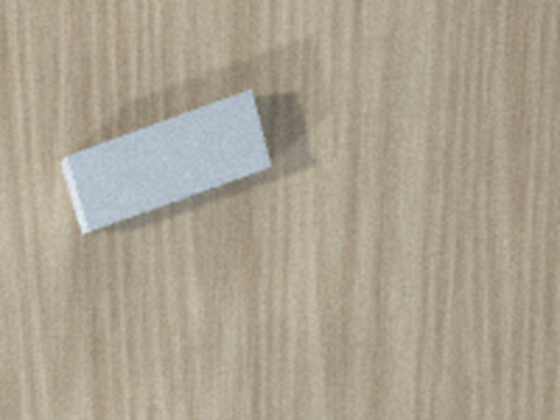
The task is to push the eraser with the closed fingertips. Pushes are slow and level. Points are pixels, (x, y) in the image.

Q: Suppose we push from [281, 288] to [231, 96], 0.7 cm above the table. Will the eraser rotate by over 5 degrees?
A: Yes.
